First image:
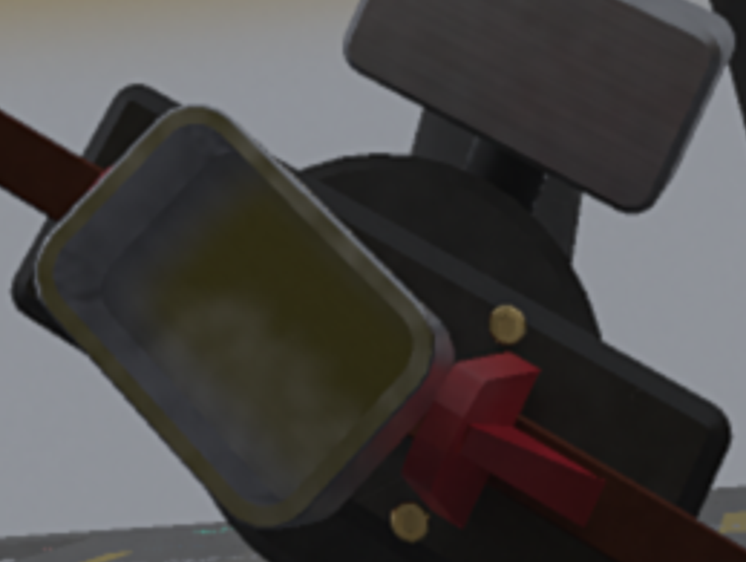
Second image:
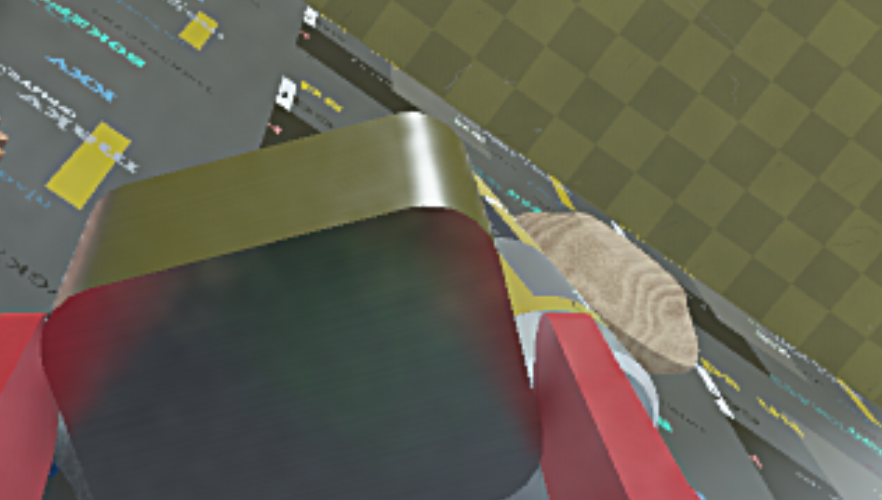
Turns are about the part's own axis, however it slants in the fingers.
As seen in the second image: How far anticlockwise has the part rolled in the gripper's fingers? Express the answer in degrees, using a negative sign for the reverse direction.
15
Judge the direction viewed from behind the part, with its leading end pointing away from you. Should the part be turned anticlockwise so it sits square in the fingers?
No
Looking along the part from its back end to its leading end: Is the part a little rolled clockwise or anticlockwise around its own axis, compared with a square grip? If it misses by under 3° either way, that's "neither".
Anticlockwise
